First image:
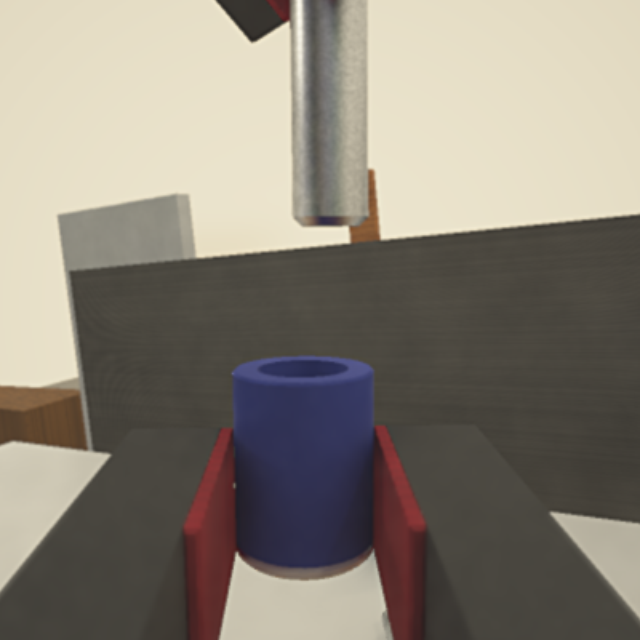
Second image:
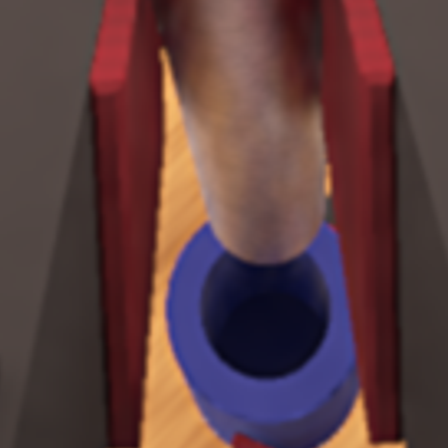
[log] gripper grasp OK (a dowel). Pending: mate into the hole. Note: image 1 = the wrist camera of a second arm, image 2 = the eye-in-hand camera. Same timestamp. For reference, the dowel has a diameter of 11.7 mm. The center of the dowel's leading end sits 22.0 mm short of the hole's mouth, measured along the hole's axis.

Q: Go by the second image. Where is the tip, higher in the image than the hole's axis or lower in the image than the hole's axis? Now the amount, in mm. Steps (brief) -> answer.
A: Tip at (266, 203), hole at (265, 305)
Gap along the axis ≈ 22.0 mm
Pushed straight in, it lands at (274, 261)
Its miss has a component of 44.1 px up in the image
Scale that way ≈ 9.95 px/mm
Offset = 44.1 / 9.95 = 4.4 mm
Final answer: higher, 4.4 mm
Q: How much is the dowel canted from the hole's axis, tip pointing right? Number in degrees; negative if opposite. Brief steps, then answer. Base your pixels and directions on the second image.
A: Tip at (266, 203)
30 mm back along its center line: (251, 93)
If it were straight, that would be at (251, 93)
The difference has a component of 0.0 px left
At about 12.41 px/mm, that's 0.0 / 12.41 = 0.0 mm
Its rear end leans asin(0.0 / 30) = 0° that way
Final answer: 0
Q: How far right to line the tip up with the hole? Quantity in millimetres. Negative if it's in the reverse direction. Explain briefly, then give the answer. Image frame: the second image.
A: Tip at (266, 203), hole at (265, 305)
Gap along the axis ≈ 22.0 mm
Pushed straight in, it lands at (274, 261)
Its miss has a component of 10.5 px right
Scale that way ≈ 9.12 px/mm
Offset = 10.5 / 9.12 = 1.2 mm
Final answer: -1.2
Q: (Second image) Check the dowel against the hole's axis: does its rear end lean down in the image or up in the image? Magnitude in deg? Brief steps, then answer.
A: Tip at (266, 203)
30 mm back along its center line: (251, 93)
If it were straight, that would be at (251, 93)
The difference has a component of 0.0 px up in the image
At about 12.41 px/mm, that's 0.0 / 12.41 = 0.0 mm
Its rear end leans asin(0.0 / 30) = 0° that way
Final answer: 0 degrees
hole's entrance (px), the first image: (302, 368)
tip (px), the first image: (330, 226)
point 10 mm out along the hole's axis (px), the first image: (302, 304)
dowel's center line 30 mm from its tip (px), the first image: (328, 24)
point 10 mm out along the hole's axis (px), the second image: (261, 282)
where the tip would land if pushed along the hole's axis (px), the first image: (331, 366)
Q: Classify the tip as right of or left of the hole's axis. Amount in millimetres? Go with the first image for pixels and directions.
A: right, 4.5 mm
